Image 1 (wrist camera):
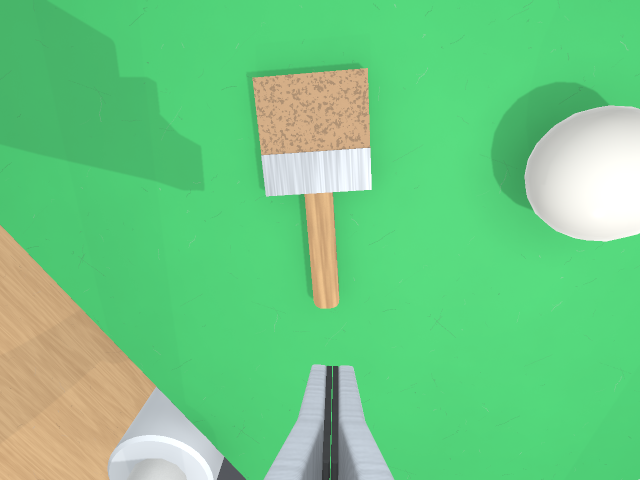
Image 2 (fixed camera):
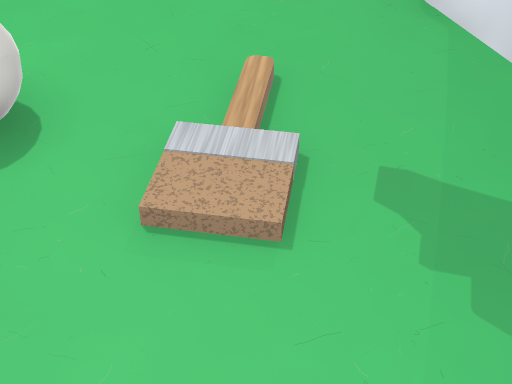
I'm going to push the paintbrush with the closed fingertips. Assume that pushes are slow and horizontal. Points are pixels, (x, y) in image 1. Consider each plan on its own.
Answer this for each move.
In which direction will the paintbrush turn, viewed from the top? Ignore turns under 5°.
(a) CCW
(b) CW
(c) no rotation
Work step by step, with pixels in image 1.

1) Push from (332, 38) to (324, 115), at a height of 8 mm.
Center of mass: (317, 172)
Looking along the push, its line passes 1 mm left of the center of mass.
That leaves almost no lever to turn it.
Answer: c

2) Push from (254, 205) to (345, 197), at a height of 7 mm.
Center of mass: (317, 172)
Looking along the push, its line passes 17 mm right of the center of mass.
Pushing on the right turns it counterclockwise.
Answer: a

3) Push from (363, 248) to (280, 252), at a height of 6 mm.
Center of mass: (317, 172)
Looking along the push, its line passes 53 mm left of the center of mass.
Pushing on the left turns it clockwise.
Answer: b
